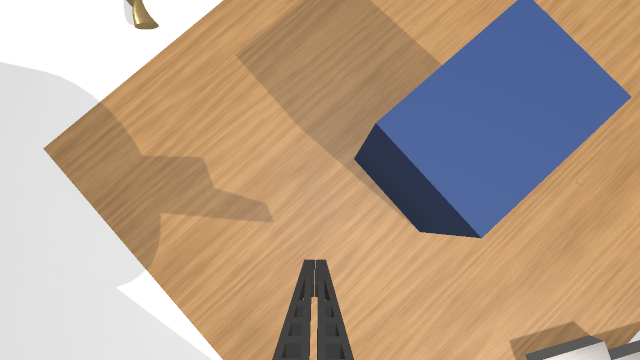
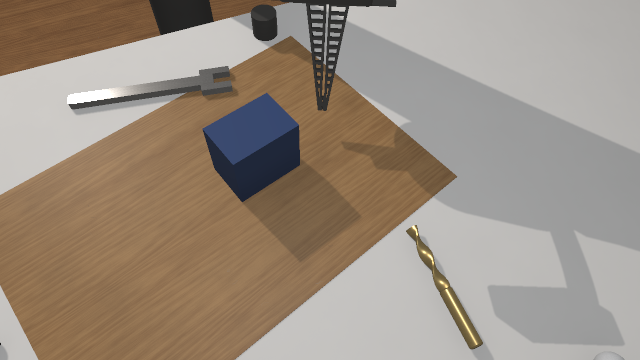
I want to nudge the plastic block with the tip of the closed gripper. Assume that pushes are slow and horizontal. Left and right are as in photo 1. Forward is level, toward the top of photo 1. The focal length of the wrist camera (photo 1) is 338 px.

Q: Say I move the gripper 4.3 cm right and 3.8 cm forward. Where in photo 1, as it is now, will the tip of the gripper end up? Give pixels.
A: (414, 175)

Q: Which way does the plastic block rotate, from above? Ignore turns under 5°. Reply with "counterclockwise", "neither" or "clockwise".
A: neither

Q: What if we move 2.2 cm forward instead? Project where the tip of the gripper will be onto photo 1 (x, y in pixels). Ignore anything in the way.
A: (315, 213)

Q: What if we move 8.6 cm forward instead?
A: (315, 71)
